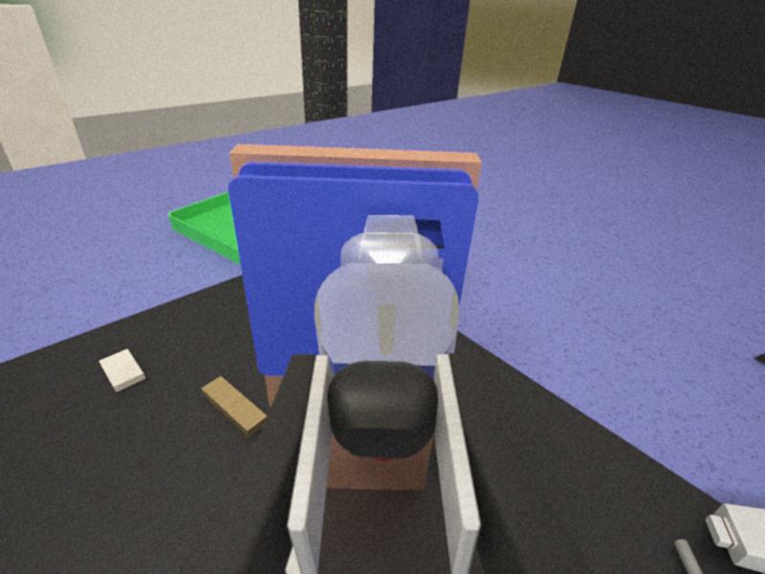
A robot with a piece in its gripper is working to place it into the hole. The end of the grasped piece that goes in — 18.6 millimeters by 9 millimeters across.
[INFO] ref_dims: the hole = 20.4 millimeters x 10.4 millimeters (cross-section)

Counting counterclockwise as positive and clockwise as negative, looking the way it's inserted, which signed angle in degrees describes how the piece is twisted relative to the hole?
3°
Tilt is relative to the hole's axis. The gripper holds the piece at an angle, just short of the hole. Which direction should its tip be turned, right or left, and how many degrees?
Left, 3 degrees
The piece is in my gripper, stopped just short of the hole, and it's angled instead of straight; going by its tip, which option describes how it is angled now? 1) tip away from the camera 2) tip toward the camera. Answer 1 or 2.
2
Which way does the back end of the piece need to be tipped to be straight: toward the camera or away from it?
The back end needs to be tipped toward the camera.
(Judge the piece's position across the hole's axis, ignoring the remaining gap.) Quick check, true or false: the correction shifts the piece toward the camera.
False
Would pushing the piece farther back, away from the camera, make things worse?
No
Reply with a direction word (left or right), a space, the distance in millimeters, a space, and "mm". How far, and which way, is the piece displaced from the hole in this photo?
left 7.5 mm
